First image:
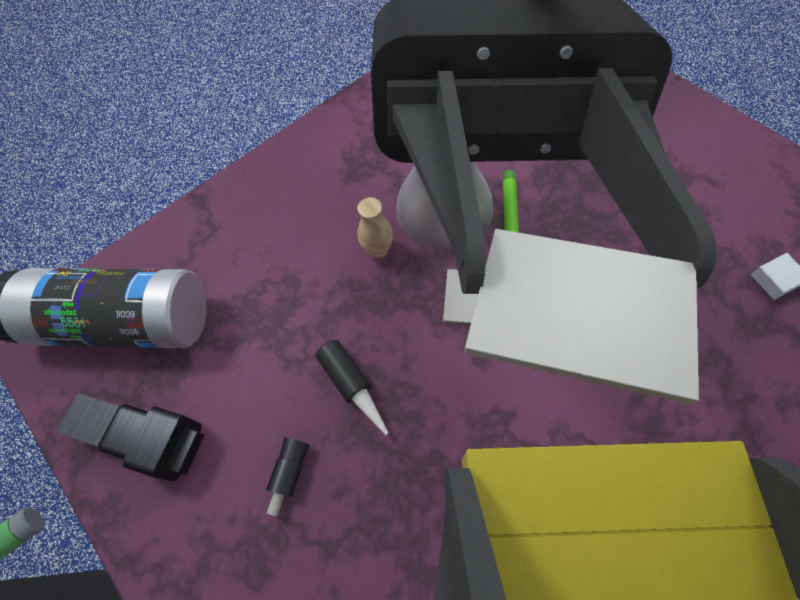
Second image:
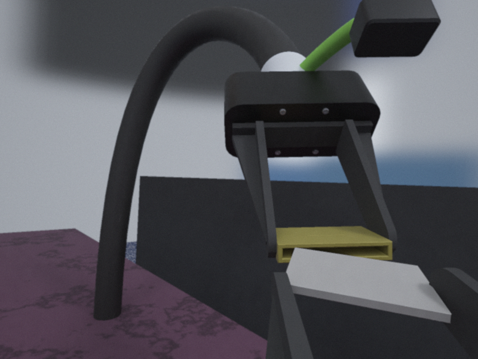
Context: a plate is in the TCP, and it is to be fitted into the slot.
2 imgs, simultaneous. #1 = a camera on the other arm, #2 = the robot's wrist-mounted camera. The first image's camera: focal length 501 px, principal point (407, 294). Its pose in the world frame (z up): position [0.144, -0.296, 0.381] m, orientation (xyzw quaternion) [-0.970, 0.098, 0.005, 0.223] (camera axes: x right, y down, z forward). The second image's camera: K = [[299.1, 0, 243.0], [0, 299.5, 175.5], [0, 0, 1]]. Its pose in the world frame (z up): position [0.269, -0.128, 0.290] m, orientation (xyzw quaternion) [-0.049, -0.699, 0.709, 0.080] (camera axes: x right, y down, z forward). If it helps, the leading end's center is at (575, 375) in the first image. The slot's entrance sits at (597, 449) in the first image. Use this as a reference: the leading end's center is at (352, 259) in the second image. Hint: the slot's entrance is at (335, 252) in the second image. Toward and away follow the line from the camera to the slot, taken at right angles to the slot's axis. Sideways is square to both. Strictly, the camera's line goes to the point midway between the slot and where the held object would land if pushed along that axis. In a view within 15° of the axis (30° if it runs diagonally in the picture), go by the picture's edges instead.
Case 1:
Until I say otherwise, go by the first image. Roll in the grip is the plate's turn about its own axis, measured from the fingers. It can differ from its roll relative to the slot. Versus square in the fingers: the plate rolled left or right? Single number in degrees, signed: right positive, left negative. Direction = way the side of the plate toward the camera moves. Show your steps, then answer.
Across its leading end, its midline runs from (464, 350) to (695, 403)
Square in the fingers, that would run from (465, 347) to (692, 406)
So it's rolled about 4° left
Answer: -4
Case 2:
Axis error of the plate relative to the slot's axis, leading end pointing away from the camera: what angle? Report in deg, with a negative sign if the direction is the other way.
-10
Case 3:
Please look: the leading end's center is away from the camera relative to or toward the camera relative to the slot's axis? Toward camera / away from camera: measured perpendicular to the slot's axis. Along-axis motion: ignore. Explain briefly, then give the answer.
The first image: leading end at (575, 375), slot at (597, 449)
The second image: leading end at (352, 259), slot at (335, 252)
Let g be the gap along the axis, d the offset away from the first image's camera, and s the offset to the right in the first image
s ≈ -1.7 mm
In the first image it looks 18.4 mm out along the axis: 0.98 g - 0.18 d = 18.4
In the second image it looks -3.0 mm across the axis (down is positive): 0.93 d + 0.37 s = -3.0
Solving: g = 18.3 mm, d = -2.5 mm
Answer: toward
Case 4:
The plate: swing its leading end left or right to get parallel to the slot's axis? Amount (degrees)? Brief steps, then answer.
Leading end at (575, 375)
30 mm back along its center line: (586, 282)
If it were straight, that would be at (554, 275)
The difference has a component of 29.5 px right
At about 3.67 px/mm, that's 29.5 / 3.67 = 8.0 mm
Its rear end leans asin(8.0 / 30) = 15° that way, so its leading end points left
Answer: 15 degrees right
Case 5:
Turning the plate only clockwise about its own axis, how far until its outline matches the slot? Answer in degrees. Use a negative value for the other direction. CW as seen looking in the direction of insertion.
-5
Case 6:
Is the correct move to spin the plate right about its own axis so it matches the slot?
yes
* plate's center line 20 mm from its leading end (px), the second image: (355, 275)
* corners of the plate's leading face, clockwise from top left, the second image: (295, 247), (417, 265), (416, 272), (294, 253)
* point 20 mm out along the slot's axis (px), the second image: (349, 264)
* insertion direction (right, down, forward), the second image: [-0.03, -0.04, 1.00]
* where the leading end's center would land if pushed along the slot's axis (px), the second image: (340, 249)
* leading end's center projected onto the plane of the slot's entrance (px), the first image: (589, 448)
